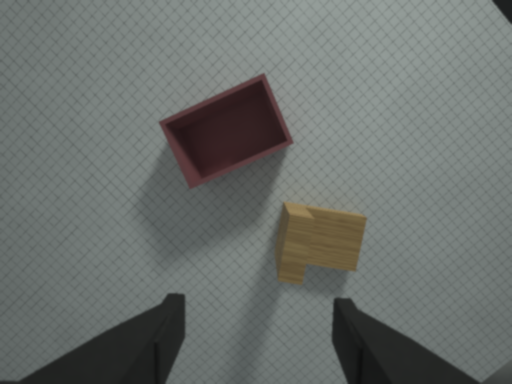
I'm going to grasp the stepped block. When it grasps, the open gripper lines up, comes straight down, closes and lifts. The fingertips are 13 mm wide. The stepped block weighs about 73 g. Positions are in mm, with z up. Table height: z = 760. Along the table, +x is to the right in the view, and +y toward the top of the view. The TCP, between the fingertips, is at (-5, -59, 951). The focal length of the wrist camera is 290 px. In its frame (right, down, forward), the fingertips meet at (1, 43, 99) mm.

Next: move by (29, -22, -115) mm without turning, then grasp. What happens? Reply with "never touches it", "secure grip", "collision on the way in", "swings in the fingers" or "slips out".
never touches it
